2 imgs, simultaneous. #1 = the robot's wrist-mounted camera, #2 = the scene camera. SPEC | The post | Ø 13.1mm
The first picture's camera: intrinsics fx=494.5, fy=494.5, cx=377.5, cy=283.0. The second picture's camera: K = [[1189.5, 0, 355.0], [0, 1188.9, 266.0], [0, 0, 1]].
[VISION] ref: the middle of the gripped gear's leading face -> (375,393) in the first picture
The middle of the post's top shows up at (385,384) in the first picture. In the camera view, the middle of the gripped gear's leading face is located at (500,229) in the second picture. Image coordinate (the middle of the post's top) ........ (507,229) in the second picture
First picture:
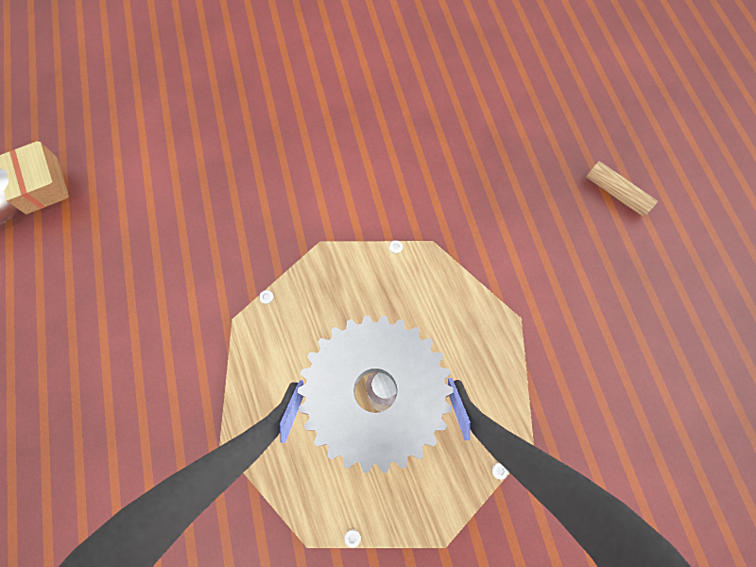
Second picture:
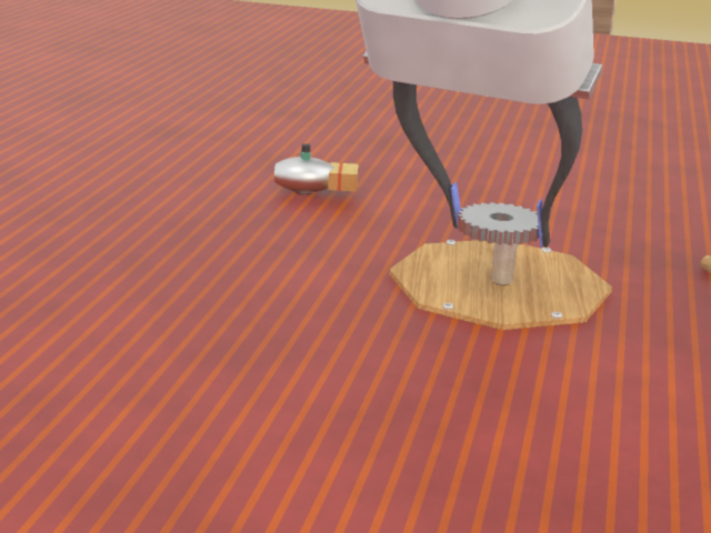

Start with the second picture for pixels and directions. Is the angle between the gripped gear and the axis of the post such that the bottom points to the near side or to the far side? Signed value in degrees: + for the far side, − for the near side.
0
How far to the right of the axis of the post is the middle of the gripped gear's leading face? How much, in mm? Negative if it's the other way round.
-4.0
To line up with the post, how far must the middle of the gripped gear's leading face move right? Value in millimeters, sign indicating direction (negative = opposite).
+4.0
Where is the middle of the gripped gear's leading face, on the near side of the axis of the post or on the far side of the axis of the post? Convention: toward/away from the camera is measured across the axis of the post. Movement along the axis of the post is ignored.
Near side
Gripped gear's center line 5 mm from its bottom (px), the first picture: (375,391)
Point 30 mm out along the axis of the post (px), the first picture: (386,369)
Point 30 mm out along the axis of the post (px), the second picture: (512,179)
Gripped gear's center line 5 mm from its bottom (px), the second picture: (500,221)
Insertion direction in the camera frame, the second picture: [-0.05, 0.92, 0.38]
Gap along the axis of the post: 0.1 mm
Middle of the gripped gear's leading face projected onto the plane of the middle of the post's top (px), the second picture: (500,230)
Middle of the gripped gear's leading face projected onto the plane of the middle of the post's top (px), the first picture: (375,393)
